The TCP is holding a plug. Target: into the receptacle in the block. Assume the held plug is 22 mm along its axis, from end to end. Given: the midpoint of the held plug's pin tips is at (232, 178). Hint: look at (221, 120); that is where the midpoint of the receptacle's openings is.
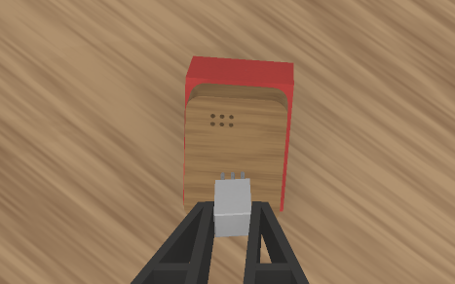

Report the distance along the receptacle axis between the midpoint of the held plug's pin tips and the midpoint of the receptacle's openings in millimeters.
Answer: 14 mm
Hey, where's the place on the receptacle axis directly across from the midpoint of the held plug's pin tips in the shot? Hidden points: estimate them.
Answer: (216, 148)
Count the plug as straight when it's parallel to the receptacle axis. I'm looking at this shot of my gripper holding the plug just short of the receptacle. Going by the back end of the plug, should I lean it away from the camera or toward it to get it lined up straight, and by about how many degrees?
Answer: Away from the camera, 5°
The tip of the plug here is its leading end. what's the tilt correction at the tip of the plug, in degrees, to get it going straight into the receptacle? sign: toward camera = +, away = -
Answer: +5°
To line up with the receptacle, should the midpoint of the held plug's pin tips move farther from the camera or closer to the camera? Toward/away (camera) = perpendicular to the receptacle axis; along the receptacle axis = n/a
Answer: Closer
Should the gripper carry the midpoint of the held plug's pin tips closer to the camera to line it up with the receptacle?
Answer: Yes
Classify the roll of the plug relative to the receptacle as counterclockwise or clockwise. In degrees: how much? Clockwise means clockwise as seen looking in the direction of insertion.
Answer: 4° counterclockwise
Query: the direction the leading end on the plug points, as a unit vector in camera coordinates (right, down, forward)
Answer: [-0.09, -0.29, 0.95]
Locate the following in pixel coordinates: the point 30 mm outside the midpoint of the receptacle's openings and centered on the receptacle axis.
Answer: (209, 183)
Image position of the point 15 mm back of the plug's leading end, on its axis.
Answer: (233, 209)
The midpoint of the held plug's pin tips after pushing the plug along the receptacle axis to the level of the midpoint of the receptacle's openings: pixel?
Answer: (236, 149)
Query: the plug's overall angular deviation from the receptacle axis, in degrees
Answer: 7
